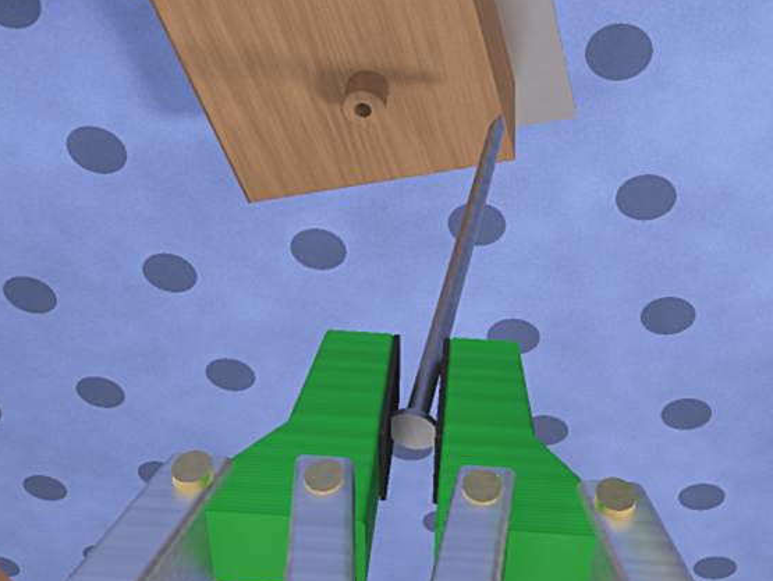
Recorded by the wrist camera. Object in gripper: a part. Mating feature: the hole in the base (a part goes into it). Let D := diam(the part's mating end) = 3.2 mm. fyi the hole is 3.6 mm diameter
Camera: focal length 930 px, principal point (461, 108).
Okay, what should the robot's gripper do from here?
Tilt the part's tail end 8 deg right, pivoting on its tip. Shift the part 27.9 mm left and 5.9 mm to the far side. Then slide it straight in.
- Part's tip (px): (500, 115)
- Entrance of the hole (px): (362, 110)
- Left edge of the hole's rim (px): (354, 109)
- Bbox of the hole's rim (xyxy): [354, 103, 371, 117]
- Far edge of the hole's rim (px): (362, 117)
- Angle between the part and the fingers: 9 deg
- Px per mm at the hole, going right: 4.9
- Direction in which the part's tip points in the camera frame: [0.19, -0.54, 0.82]
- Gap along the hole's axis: 3.8 mm
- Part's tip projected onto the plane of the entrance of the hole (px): (500, 104)
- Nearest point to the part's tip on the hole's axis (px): (360, 121)
